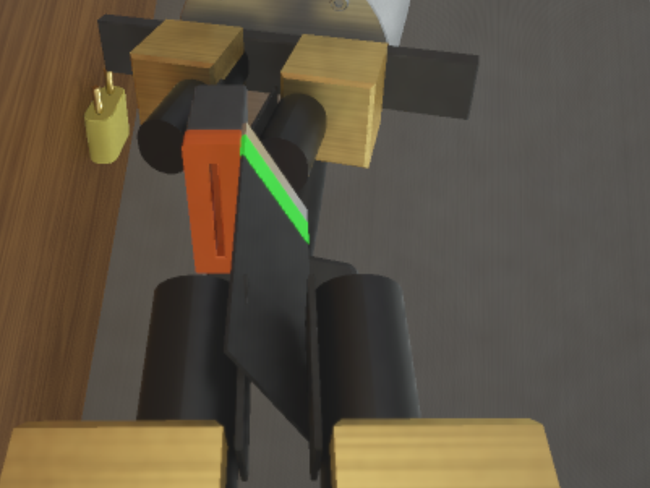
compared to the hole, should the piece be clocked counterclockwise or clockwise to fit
clockwise
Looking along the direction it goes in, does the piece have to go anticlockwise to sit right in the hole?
No
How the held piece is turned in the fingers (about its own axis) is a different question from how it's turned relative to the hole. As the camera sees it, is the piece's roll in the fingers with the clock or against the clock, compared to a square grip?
against the clock
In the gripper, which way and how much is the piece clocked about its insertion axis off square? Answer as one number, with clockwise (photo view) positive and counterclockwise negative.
-29°
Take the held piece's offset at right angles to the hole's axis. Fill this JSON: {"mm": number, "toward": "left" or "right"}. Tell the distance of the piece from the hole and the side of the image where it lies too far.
{"mm": 11.2, "toward": "right"}
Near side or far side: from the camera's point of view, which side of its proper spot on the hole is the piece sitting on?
Near side
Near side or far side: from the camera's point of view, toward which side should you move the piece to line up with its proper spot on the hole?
Far side
